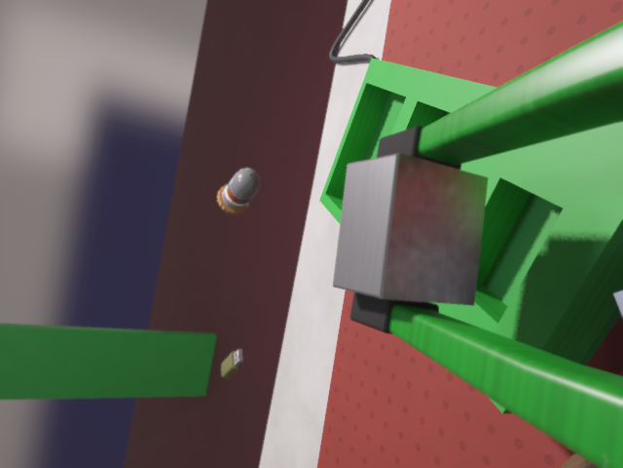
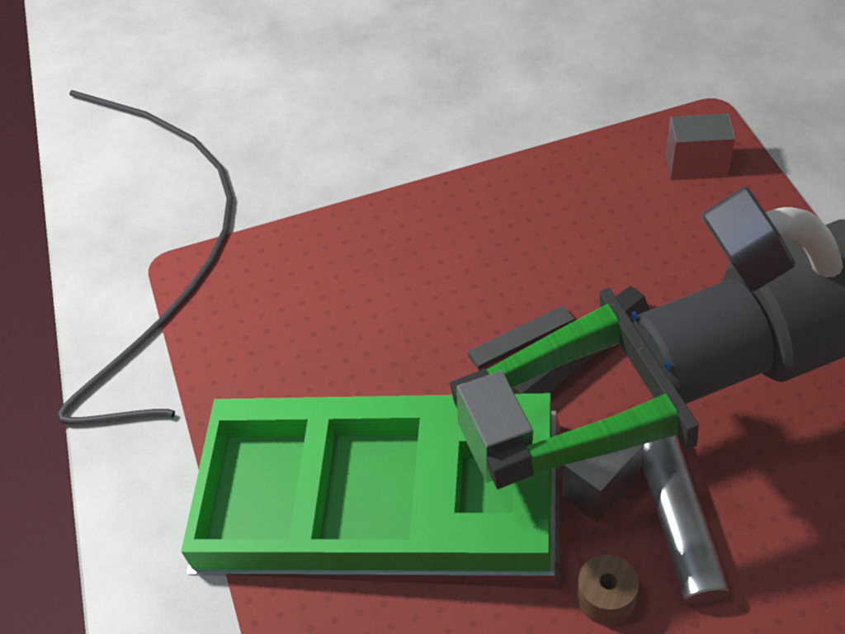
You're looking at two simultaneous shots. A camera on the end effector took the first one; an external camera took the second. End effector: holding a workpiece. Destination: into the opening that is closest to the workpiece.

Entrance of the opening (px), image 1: [499, 247]
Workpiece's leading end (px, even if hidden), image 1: [451, 240]
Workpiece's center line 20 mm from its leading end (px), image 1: [402, 231]
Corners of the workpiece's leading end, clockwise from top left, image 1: [432, 185], [487, 180], [474, 303], [420, 292]
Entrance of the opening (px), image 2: [485, 475]
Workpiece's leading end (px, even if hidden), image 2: [494, 445]
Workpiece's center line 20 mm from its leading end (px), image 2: [494, 423]
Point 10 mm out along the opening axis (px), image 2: [483, 465]
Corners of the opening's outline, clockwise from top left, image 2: [458, 440], [515, 440], [512, 512], [454, 512]
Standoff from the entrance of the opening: 27.4 mm
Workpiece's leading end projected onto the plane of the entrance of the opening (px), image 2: [498, 473]
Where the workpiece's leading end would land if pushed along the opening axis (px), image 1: [514, 254]
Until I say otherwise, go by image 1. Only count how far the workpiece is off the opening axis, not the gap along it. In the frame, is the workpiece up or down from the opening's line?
It's down from the line in the frame.
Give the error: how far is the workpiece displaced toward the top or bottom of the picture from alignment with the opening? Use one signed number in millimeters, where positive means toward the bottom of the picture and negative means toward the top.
+1.0 mm
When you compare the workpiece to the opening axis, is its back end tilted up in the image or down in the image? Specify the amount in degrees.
2° down
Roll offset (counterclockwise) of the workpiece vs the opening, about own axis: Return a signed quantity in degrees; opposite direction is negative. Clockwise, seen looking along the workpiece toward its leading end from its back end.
25
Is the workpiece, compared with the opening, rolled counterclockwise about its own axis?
Yes
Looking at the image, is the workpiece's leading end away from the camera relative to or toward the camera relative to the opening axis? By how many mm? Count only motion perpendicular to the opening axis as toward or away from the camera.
7.1 mm toward
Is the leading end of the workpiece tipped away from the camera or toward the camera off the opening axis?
Away
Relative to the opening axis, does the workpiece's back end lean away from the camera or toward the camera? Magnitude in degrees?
5° toward
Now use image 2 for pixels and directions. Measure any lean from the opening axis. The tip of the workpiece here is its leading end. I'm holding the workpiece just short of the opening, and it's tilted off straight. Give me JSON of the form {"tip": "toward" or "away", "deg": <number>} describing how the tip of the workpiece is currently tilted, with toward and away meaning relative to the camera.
{"tip": "away", "deg": 2}
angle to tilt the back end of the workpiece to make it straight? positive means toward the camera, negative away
-2°
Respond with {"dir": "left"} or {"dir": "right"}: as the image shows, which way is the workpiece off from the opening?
{"dir": "right"}
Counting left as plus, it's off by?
-7.1 mm
